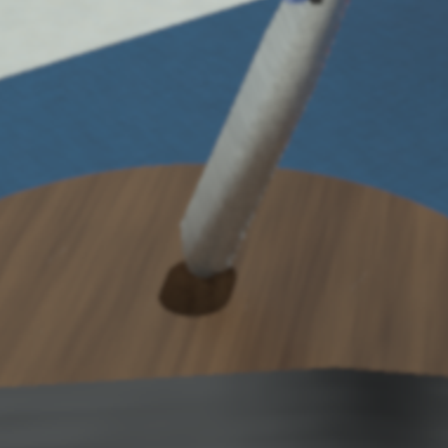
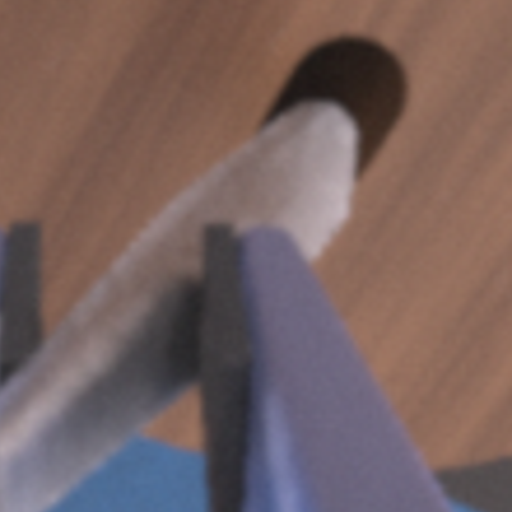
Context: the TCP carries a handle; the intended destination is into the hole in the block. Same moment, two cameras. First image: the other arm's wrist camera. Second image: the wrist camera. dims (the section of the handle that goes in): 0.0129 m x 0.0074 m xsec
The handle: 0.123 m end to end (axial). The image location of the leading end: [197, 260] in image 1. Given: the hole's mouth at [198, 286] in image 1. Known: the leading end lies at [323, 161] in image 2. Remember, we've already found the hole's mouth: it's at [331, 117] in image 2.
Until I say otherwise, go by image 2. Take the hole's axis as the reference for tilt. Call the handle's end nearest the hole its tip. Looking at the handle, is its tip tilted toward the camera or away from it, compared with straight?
away
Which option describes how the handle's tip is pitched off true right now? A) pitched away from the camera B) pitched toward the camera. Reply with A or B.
A
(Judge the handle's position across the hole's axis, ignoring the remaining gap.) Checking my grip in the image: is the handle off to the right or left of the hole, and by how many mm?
Left, 2.0 mm
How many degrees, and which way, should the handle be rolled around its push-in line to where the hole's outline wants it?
27° clockwise.
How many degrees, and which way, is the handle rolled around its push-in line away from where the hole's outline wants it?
27° counterclockwise.
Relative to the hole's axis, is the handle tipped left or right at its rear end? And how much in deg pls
left, 13 degrees
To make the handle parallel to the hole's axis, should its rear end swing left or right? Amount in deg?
right, 13 degrees
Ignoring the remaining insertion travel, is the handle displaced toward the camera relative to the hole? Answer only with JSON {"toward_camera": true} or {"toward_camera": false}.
{"toward_camera": false}
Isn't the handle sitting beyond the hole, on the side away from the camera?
Yes
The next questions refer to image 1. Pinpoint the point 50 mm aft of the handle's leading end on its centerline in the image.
[310, 16]
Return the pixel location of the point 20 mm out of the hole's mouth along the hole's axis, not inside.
[195, 180]
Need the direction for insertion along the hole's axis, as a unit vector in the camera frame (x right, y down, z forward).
[-0.02, 0.89, 0.45]
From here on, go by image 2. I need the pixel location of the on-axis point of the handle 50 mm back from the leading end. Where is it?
[181, 298]
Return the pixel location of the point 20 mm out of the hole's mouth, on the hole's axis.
[358, 206]
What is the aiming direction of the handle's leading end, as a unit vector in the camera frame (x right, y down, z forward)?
[0.33, -0.25, 0.91]
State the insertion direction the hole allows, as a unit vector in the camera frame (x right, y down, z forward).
[0.02, -0.47, 0.88]
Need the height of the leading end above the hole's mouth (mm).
2.6 mm
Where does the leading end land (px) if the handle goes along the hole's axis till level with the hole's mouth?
[320, 151]
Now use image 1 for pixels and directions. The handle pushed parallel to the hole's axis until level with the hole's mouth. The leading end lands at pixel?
[198, 273]
